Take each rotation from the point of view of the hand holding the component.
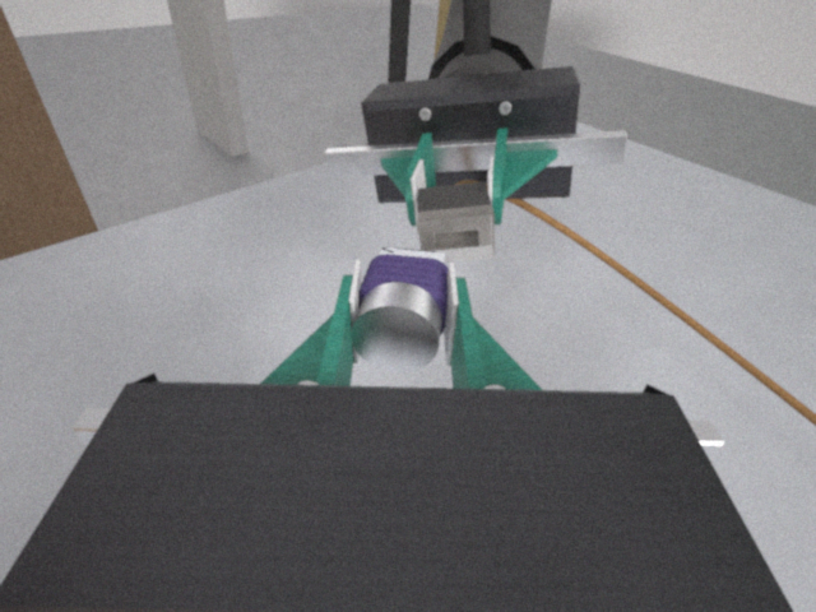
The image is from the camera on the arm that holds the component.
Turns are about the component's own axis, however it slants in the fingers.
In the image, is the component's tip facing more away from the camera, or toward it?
away

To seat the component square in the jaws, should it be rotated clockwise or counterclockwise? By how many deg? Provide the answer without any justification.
counterclockwise, 1°
